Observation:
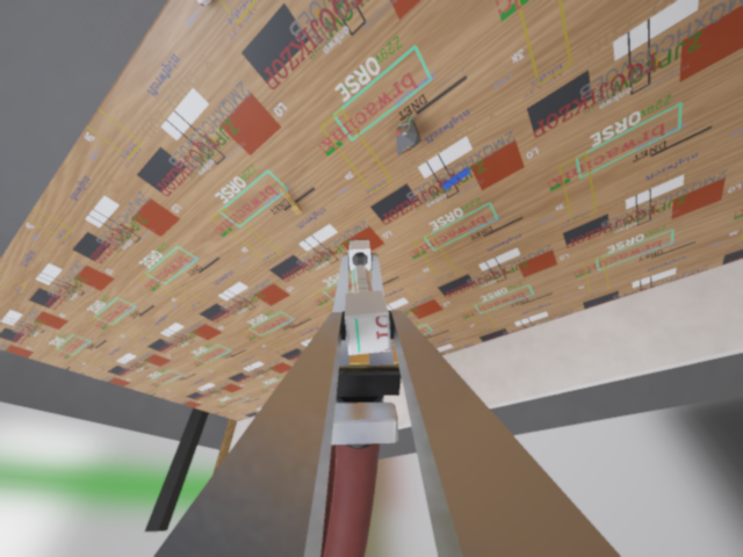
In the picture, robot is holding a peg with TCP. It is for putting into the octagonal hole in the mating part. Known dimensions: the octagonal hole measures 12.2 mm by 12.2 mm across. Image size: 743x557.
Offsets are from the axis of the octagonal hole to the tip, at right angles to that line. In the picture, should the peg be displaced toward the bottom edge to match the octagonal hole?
No
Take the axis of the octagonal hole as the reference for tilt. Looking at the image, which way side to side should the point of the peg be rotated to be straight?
Right
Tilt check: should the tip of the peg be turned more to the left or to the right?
right
